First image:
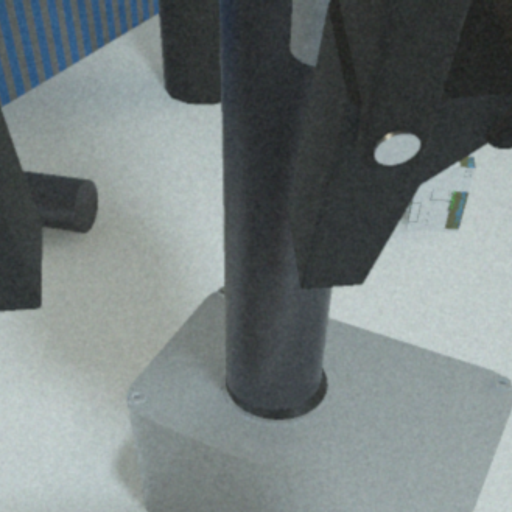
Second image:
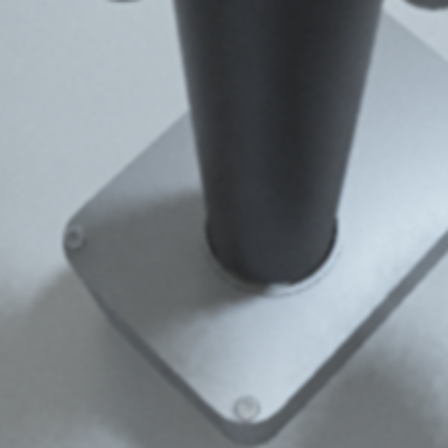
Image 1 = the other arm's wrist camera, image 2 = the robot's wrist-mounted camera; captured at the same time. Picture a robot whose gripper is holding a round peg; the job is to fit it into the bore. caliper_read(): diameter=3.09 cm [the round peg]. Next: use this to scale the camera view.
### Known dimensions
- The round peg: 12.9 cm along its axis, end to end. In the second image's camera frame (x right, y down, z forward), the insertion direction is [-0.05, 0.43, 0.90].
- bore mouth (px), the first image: (276, 381)
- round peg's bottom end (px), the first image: (272, 374)
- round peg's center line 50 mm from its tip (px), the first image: (279, 248)
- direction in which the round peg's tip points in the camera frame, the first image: [0.07, 0.68, 0.73]
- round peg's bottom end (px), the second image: (271, 225)
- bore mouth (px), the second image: (271, 225)
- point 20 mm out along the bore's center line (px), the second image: (272, 196)
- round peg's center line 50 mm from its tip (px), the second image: (273, 142)
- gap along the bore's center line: 3.5 mm
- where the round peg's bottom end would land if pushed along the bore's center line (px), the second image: (271, 229)
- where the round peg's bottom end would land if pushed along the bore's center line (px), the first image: (272, 381)
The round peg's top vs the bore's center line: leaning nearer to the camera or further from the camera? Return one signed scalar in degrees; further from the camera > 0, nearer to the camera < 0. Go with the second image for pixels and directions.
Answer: 0
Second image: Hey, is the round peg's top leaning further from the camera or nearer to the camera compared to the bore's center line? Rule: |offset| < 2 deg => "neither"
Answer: neither
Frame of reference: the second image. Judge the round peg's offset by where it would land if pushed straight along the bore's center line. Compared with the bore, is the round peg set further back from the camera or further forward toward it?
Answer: Further forward
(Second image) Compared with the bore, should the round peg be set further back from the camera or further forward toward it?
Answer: Further back
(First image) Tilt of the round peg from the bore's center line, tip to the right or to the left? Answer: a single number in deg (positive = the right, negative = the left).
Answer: 0
